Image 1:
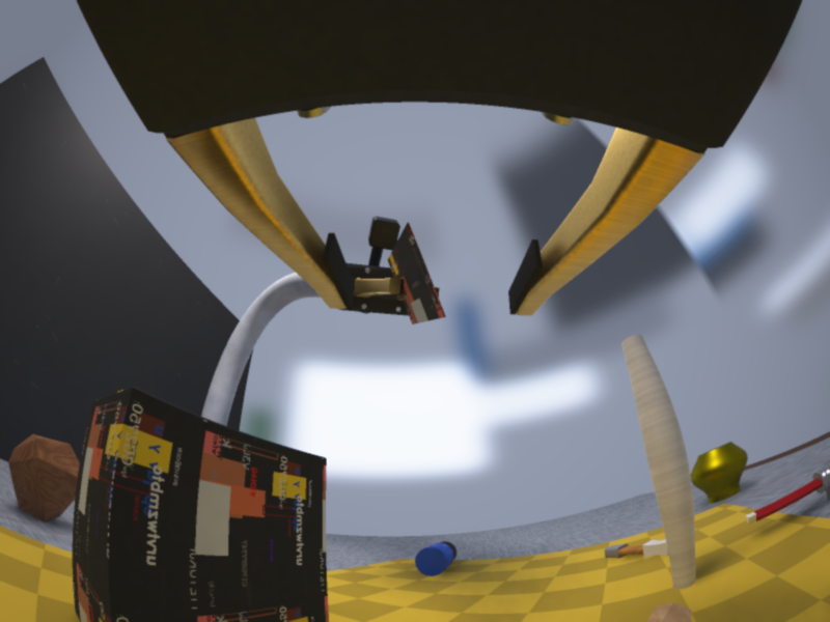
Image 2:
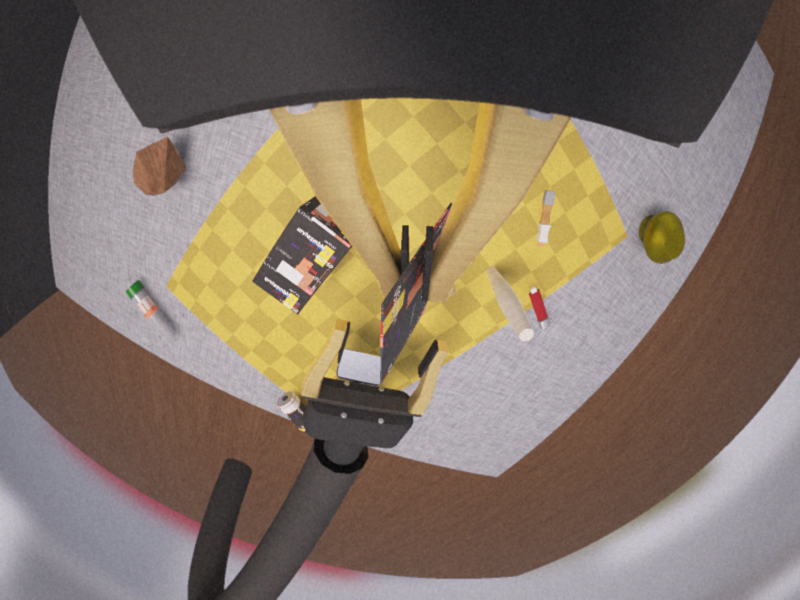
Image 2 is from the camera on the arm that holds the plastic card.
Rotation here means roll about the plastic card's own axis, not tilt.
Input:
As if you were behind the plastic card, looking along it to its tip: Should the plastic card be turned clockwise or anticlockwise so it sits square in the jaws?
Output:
anticlockwise
